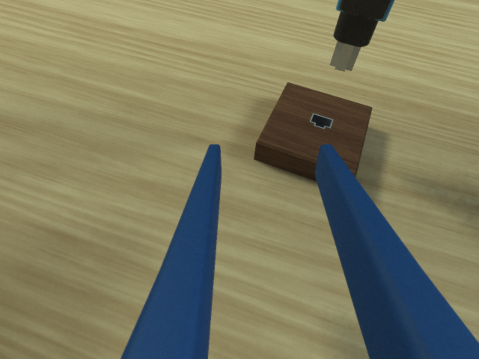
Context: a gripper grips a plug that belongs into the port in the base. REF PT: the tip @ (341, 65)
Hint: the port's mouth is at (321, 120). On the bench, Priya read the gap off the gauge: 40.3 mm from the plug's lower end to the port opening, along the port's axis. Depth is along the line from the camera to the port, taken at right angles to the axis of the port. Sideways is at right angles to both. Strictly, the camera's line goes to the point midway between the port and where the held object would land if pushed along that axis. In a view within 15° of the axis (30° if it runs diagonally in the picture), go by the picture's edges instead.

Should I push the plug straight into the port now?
Yes. It's lined up and straight, so push it straight in.
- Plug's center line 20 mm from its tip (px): (355, 28)
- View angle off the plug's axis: 58°
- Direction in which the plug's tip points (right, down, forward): [-0.05, 0.58, 0.81]
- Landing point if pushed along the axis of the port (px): (321, 120)
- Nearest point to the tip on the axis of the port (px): (341, 65)
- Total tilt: 0°
